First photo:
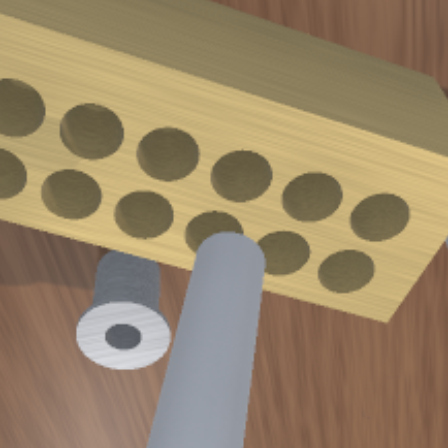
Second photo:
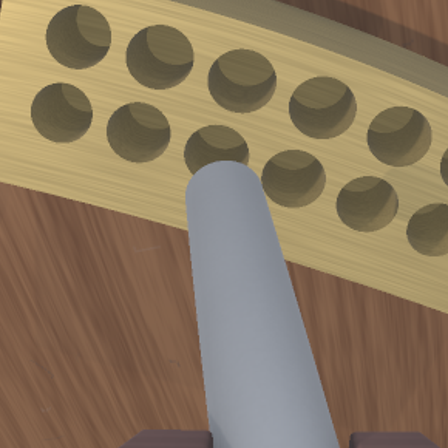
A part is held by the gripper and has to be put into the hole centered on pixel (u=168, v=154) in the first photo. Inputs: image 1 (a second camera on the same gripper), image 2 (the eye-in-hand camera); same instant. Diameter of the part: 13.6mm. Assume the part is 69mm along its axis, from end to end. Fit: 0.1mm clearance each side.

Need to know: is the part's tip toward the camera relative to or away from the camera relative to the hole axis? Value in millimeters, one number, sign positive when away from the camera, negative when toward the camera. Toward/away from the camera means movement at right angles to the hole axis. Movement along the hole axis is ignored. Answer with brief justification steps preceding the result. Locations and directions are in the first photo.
The first photo: tip at [231, 257], hole at [168, 154]
The second photo: tip at [223, 192], hole at [293, 179]
Let g be the gap along the axis, d the offset away from the first photo's camera, and s the offset to the right in the first photo
s ≈ 12.2 mm
In the first photo it looks 20.0 mm out along the axis: 0.52 g + 0.85 d - 0.06 s = 20.0
In the second photo it looks 1.9 mm out along the axis: 0.39 g - 0.92 d + 0.01 s = 1.9
Solving: g = 25.4 mm, d = 8.8 mm
Answer: 8.8
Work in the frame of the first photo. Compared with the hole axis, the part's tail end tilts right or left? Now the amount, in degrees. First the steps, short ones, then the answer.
Tip at [231, 257]
30 mm back along its center line: [211, 362]
If it were straight, that would be at [241, 372]
The difference has a component of 29.9 px left
At about 6.09 px/mm, that's 29.9 / 6.09 = 4.9 mm
Its tail end leans asin(4.9 / 30) = 9° that way, so its tip points right
Answer: left, 9 degrees
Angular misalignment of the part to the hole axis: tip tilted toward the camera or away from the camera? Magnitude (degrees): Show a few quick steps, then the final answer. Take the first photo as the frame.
If it were straight, the part would be seen about 39° from end-on
It's seen about 35° from end-on
Its tail end leans 39 - 35 = 4° toward the camera, so its tip points away from the camera
Answer: away, 4 degrees
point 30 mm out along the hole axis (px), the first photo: [166, 239]
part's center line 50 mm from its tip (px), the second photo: [263, 391]
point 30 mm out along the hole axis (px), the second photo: [295, 245]
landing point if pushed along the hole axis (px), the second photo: [233, 143]
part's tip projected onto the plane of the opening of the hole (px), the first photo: [224, 186]
